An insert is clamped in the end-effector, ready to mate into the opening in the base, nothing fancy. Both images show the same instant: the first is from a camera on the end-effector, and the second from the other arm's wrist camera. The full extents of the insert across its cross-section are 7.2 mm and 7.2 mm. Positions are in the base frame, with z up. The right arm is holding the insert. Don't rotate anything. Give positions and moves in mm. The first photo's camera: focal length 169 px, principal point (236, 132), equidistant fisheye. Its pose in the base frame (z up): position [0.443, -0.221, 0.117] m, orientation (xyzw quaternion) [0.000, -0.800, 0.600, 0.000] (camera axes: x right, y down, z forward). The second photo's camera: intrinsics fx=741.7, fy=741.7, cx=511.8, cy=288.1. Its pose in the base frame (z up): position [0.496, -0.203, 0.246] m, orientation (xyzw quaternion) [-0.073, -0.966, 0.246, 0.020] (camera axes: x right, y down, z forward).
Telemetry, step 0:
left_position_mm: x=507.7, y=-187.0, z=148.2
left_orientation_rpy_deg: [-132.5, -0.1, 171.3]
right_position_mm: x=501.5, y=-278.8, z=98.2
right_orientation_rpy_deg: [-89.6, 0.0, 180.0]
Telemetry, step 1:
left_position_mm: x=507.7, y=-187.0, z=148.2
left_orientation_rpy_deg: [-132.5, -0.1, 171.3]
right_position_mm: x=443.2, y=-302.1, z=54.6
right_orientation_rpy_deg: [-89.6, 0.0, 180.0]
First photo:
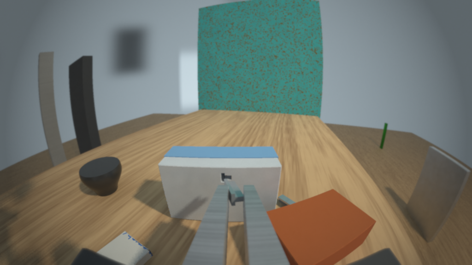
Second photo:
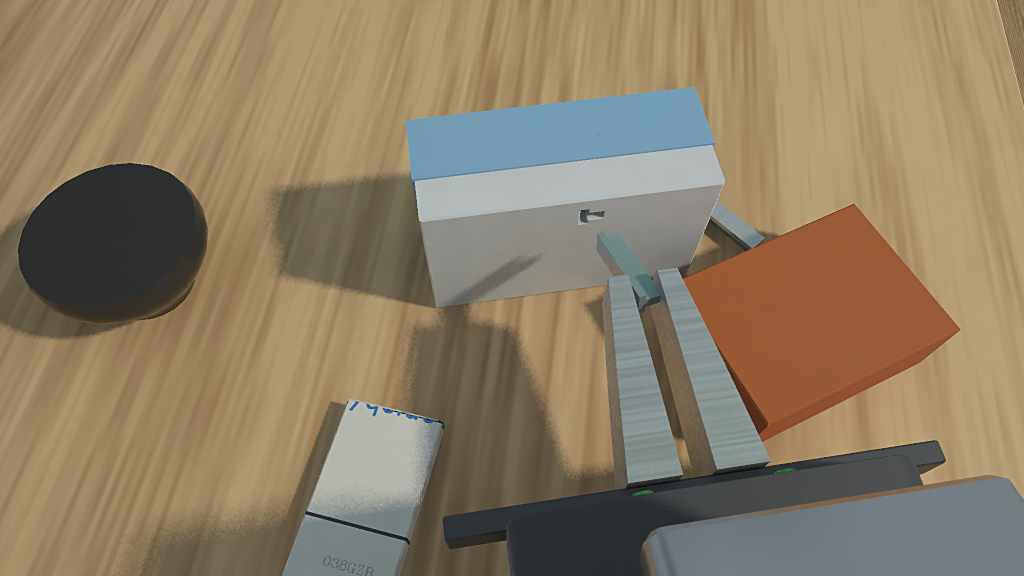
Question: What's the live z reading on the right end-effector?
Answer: 54.6
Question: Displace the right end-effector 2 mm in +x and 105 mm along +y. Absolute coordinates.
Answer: x=445.2, y=-197.1, z=54.6
